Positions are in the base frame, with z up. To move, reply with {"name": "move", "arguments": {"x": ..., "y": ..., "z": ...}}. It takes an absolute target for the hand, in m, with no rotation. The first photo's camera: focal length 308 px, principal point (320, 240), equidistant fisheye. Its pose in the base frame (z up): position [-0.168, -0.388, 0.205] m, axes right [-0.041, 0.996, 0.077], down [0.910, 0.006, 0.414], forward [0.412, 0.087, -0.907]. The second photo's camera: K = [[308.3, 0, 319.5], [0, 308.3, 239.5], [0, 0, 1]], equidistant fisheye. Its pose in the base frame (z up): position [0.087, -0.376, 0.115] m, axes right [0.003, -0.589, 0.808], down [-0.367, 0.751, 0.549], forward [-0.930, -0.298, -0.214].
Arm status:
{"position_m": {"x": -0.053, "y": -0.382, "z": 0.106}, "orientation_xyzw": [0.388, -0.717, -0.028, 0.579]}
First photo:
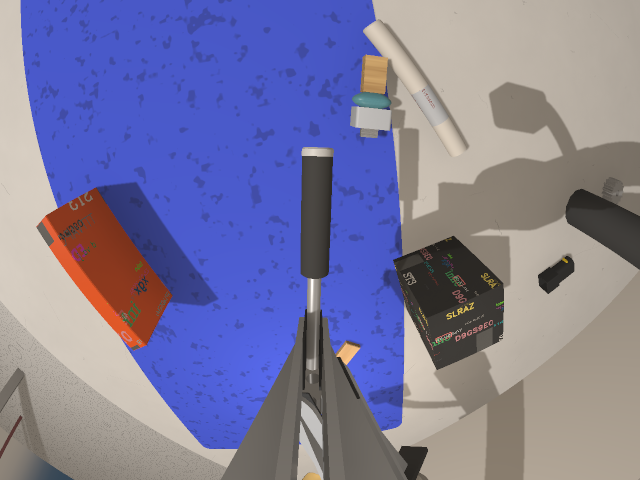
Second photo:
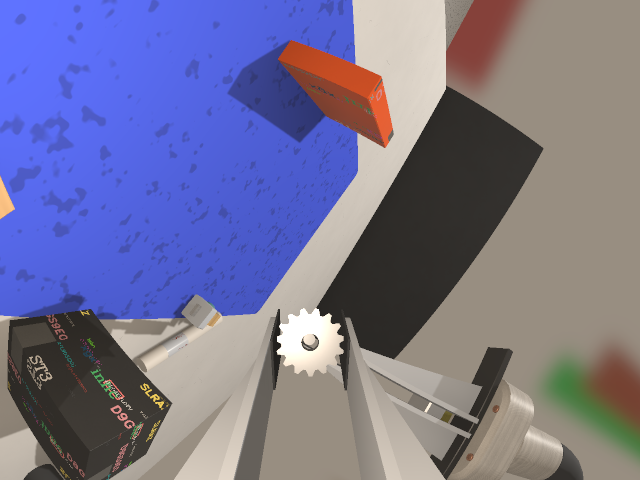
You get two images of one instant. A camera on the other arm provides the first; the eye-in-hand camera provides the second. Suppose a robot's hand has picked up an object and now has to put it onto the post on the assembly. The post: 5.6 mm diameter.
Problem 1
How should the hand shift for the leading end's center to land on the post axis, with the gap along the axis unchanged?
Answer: {"name": "move", "arguments": {"x": -0.053, "y": -0.383, "z": 0.106}}
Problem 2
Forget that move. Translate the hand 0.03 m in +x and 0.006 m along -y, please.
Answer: {"name": "move", "arguments": {"x": -0.023, "y": -0.388, "z": 0.106}}
